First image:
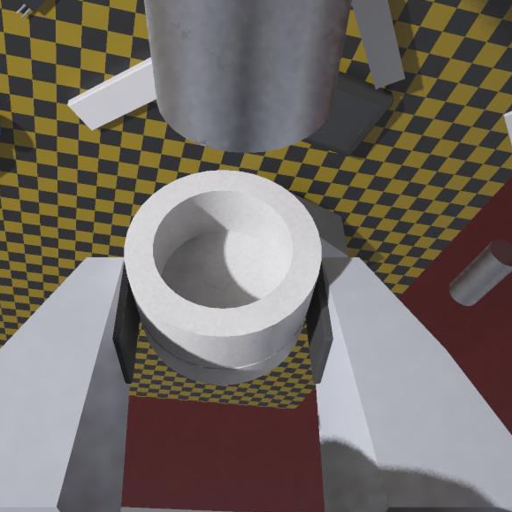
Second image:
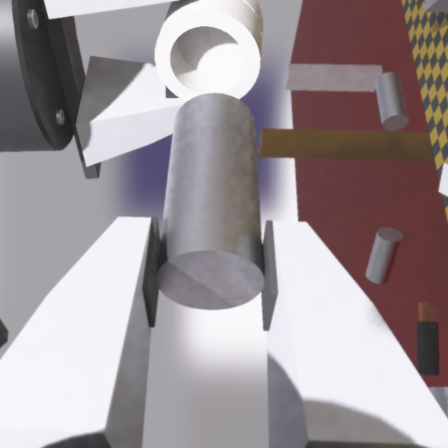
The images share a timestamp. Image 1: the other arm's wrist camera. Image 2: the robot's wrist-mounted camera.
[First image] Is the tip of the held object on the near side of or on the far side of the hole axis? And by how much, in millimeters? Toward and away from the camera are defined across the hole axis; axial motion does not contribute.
far side, 6 mm

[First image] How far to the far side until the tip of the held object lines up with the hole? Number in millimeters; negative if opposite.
-6

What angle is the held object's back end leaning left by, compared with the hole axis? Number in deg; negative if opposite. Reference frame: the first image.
0

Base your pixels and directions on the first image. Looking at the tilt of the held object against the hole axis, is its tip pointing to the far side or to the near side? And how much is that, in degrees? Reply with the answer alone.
near side, 5 degrees

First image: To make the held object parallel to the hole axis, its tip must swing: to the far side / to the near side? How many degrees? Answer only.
far side, 5 degrees

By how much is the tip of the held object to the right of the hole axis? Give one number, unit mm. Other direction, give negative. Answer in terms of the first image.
3

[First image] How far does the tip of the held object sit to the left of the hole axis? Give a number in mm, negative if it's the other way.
-3

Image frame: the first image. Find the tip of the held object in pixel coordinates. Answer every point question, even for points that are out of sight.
[244, 92]

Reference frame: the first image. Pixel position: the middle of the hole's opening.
[222, 245]

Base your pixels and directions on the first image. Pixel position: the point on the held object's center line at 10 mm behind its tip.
[246, 20]

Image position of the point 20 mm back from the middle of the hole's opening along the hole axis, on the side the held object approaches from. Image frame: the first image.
[222, 167]

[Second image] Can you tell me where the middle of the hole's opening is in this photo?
[207, 62]

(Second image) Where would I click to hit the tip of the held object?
[214, 127]

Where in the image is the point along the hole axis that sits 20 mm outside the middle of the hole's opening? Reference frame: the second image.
[198, 99]

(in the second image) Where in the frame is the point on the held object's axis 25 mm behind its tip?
[212, 190]

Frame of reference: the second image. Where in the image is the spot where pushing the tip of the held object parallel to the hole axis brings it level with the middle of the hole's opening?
[224, 71]

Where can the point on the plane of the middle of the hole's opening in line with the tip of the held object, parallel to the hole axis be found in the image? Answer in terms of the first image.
[238, 219]

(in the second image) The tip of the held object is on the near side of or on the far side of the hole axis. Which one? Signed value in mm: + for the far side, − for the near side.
2

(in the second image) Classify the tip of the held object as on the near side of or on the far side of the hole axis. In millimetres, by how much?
far side, 2 mm
